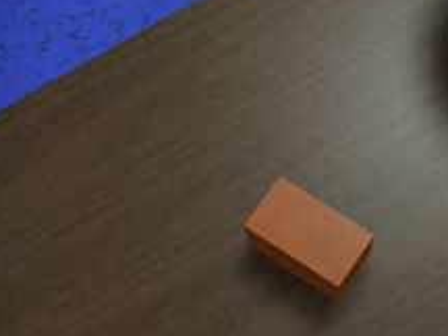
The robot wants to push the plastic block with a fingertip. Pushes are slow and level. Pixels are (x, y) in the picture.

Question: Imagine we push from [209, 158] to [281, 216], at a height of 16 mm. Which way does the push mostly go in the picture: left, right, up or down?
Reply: right

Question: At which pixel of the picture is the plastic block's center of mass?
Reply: [309, 239]

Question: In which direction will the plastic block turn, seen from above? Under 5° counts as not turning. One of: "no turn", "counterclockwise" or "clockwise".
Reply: no turn
